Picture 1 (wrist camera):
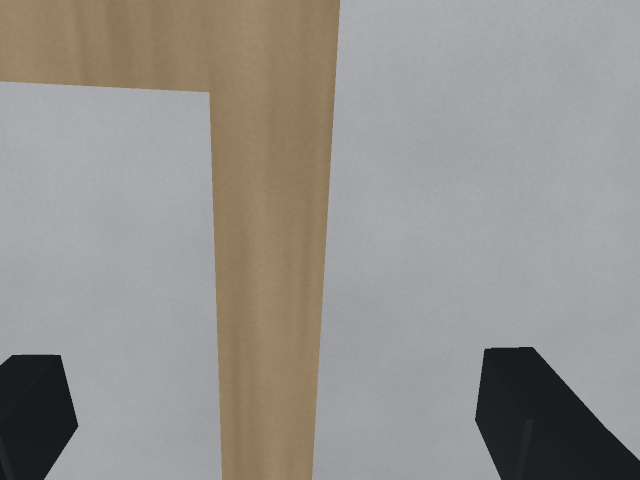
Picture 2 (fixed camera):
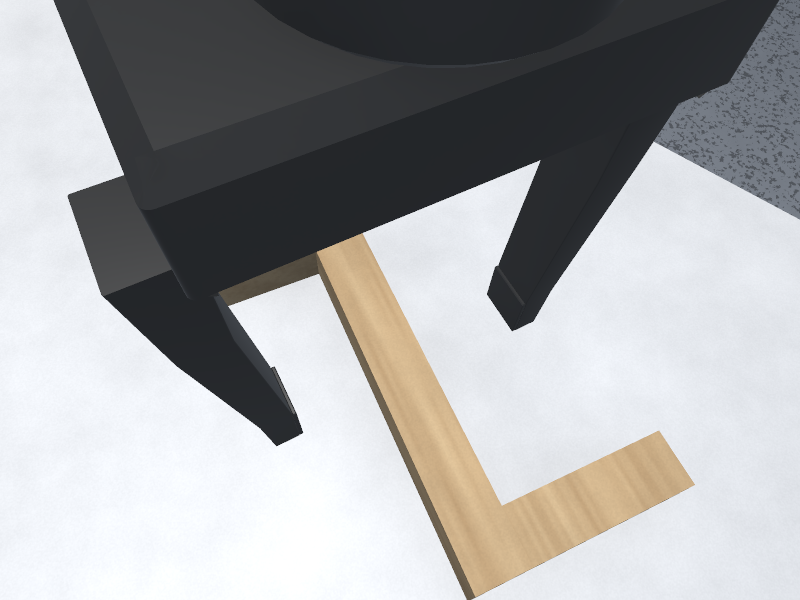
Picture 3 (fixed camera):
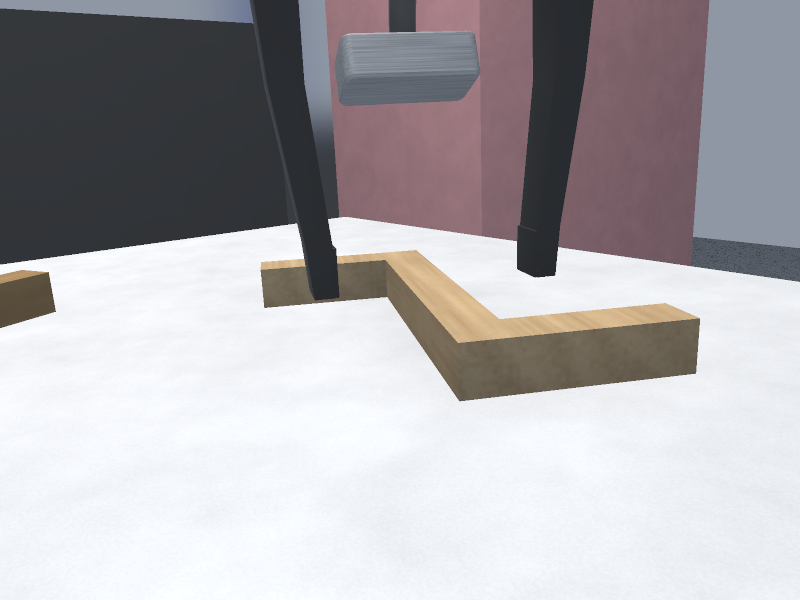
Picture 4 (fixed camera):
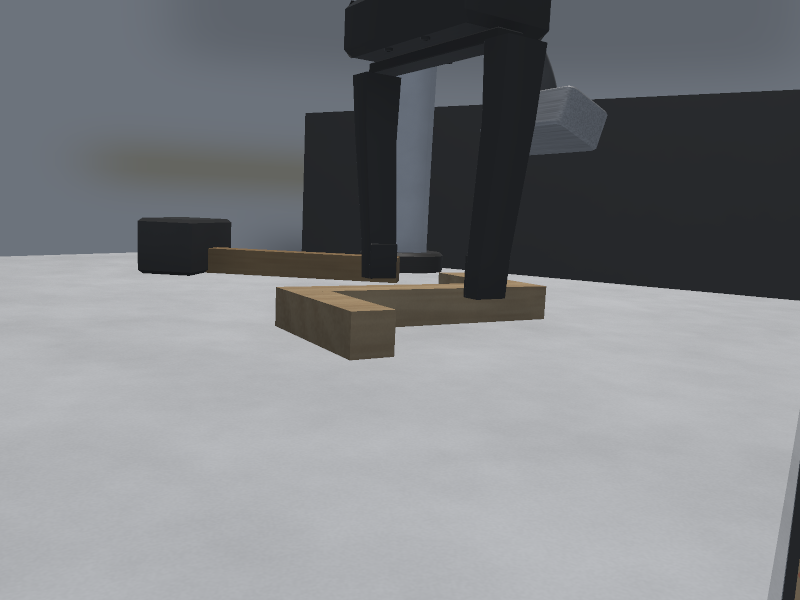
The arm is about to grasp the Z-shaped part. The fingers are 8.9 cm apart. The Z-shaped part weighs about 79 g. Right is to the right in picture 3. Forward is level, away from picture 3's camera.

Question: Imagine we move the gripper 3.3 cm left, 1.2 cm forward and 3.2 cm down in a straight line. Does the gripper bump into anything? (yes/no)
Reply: yes
